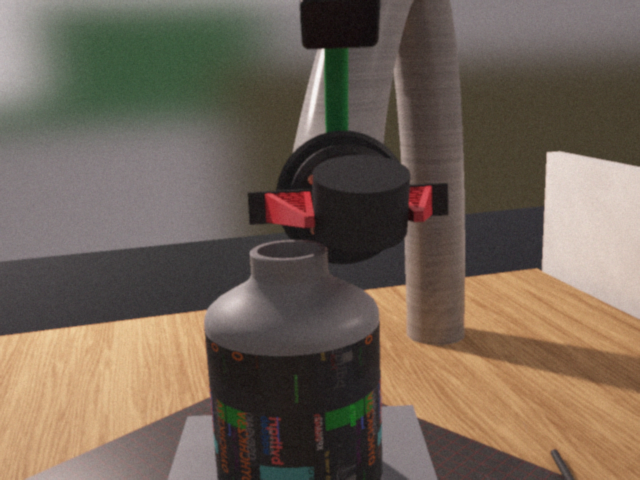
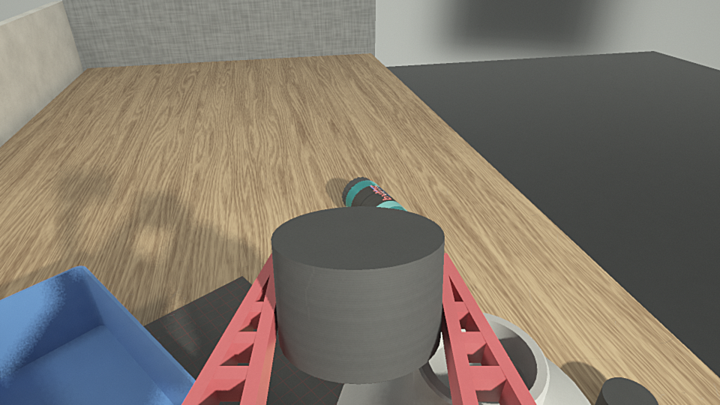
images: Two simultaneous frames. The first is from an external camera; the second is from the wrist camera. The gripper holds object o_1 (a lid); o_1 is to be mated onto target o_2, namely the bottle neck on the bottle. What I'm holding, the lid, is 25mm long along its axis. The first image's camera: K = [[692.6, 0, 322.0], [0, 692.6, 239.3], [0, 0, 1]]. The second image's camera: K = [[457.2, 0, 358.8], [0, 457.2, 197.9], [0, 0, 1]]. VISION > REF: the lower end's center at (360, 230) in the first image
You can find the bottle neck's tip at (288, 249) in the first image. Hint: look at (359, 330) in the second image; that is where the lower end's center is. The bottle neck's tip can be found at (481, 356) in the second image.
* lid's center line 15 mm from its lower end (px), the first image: (360, 196)
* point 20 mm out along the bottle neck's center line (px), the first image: (285, 201)
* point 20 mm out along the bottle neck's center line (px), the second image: (493, 293)
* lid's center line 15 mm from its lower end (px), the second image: (358, 273)
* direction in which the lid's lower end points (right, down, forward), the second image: [0.02, 0.96, 0.29]
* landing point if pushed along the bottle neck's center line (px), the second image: (359, 351)
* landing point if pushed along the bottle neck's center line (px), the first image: (360, 246)
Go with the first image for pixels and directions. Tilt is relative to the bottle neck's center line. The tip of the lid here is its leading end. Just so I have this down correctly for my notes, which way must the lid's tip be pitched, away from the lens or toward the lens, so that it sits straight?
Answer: Toward
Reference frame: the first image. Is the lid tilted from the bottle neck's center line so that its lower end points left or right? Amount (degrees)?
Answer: 1° left
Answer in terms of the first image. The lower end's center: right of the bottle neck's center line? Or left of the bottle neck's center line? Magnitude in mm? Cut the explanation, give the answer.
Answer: 29.5 mm right
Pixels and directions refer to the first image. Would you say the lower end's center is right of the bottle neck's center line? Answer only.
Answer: yes
